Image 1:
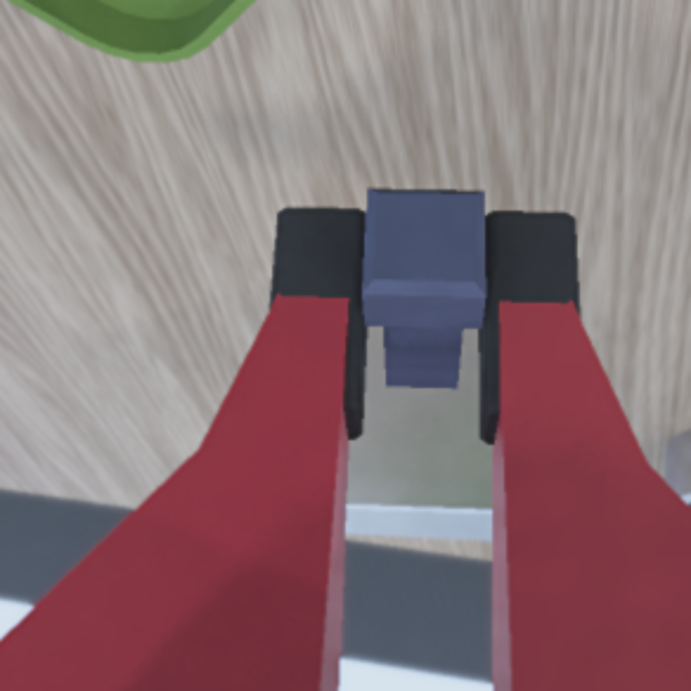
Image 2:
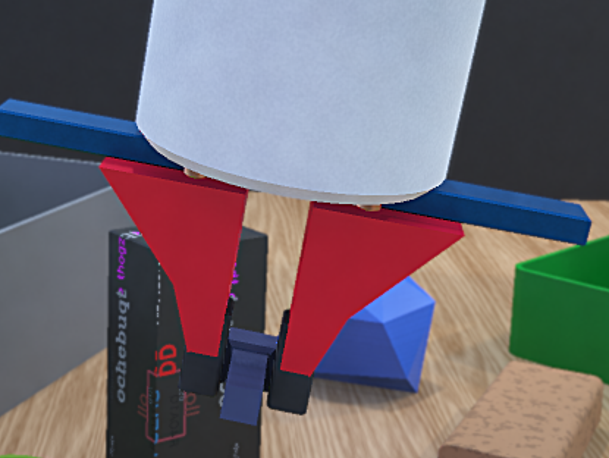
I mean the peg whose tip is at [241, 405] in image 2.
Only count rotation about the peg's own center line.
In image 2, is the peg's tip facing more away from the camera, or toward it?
Toward
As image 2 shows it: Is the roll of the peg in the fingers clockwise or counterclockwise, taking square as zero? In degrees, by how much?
0°
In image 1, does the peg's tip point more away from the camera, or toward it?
Away
